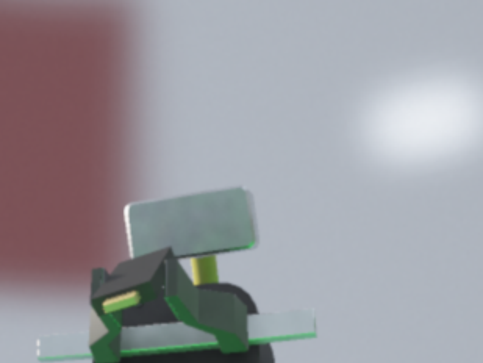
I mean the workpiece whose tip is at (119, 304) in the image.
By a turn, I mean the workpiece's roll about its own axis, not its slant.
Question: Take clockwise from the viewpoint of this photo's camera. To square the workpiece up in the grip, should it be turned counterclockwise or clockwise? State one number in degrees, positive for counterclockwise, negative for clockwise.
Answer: -10.7
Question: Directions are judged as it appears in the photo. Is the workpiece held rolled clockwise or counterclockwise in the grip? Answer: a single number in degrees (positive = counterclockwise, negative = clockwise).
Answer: 10.7
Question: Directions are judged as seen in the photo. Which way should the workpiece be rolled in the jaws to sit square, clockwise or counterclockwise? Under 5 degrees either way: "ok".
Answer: clockwise
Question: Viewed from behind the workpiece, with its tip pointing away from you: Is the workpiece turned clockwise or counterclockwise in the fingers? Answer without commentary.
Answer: clockwise
